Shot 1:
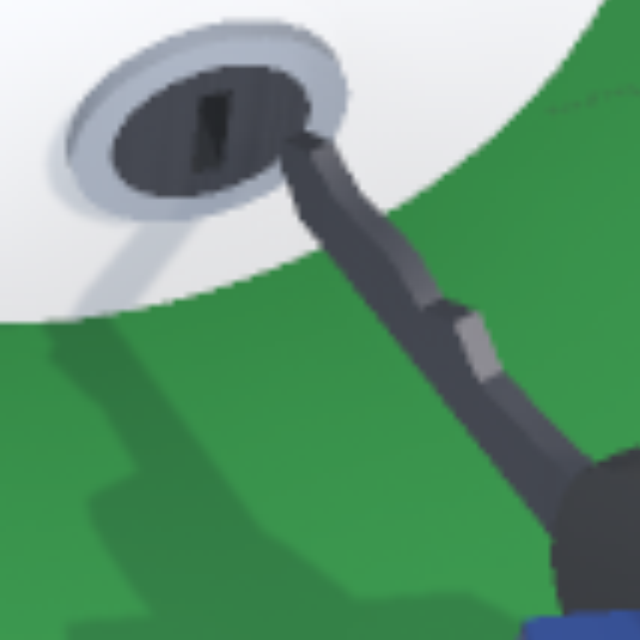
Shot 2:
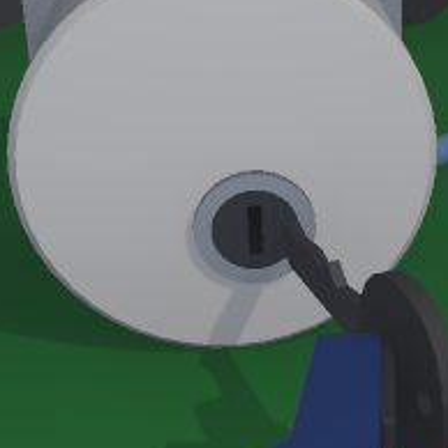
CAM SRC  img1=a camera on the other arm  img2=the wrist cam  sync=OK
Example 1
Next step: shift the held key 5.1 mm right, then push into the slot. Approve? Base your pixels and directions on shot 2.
Not yet. That move goes the wrong way. Tilt the held key's back end 16° left, pivoting on its tip. Shift the held key 5.1 mm left. Then slide it straight in.
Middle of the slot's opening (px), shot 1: [210, 132]
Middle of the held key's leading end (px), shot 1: [292, 146]
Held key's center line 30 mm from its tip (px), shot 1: [547, 464]
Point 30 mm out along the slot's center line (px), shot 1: [343, 488]
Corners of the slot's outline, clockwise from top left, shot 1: [199, 96], [232, 89], [222, 168], [190, 174]
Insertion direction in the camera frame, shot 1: [-0.24, -0.79, 0.56]
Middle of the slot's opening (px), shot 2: [255, 230]
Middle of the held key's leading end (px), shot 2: [287, 233]
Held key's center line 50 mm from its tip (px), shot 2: [421, 386]
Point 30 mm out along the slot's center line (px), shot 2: [266, 320]
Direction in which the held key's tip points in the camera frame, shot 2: [-0.42, -0.37, 0.83]
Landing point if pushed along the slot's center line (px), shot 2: [285, 225]
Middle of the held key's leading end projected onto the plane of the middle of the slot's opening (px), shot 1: [280, 115]
